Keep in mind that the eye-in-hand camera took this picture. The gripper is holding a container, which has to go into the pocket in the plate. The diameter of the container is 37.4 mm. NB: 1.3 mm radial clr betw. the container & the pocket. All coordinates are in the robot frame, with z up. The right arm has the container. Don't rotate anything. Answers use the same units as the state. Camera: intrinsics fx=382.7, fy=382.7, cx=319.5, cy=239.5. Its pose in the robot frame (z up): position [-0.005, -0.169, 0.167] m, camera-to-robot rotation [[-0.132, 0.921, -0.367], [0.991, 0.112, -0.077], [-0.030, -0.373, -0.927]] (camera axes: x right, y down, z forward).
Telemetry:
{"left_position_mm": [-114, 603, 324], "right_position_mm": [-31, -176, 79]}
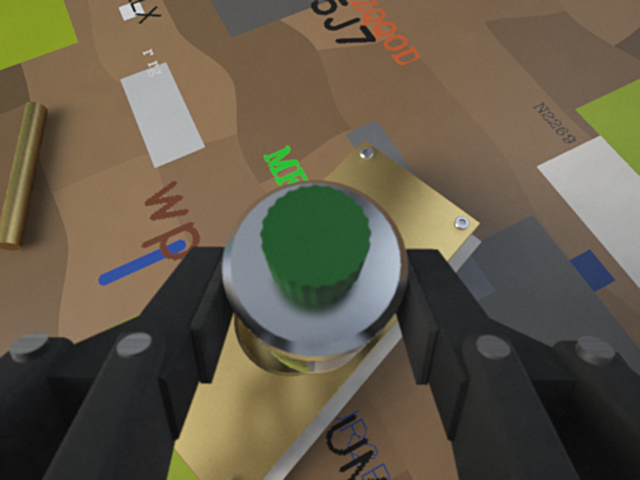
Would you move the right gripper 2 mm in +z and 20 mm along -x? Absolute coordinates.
[-51, -176, 81]

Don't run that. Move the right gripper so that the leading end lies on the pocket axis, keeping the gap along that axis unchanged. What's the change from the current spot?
[-1, -9, 0]
